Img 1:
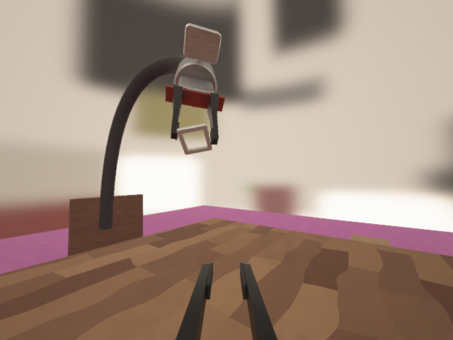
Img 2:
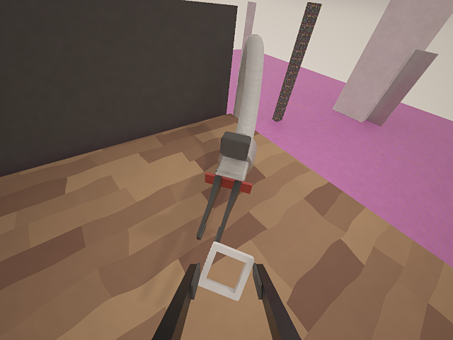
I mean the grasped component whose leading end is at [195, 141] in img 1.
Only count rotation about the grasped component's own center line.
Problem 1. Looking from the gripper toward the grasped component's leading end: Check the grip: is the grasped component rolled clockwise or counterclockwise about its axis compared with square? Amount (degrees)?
Clockwise, 22 deg
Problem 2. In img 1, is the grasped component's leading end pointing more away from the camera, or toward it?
Toward
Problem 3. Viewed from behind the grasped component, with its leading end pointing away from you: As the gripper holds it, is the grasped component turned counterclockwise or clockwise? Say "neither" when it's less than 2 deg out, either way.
Clockwise
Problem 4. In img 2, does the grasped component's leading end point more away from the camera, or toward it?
Away
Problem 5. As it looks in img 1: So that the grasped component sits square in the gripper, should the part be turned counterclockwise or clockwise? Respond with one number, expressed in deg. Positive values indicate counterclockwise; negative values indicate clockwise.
-22
